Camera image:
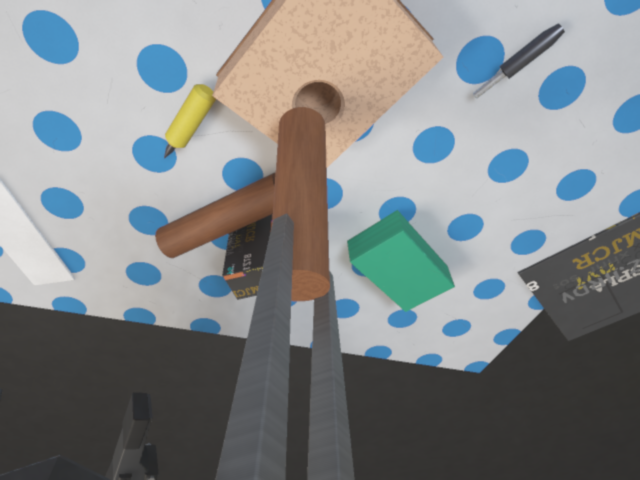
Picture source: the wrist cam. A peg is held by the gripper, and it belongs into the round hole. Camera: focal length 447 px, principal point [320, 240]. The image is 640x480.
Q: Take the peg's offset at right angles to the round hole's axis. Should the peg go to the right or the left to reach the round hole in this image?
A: The right
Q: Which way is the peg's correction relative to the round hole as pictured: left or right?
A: Right
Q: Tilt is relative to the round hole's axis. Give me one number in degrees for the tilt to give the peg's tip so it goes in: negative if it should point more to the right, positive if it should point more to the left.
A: +3°
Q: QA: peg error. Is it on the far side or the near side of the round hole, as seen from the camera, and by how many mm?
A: Far side, 3.8 mm
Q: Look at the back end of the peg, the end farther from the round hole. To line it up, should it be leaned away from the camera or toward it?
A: Toward it
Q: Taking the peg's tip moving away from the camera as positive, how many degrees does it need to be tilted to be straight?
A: 12°
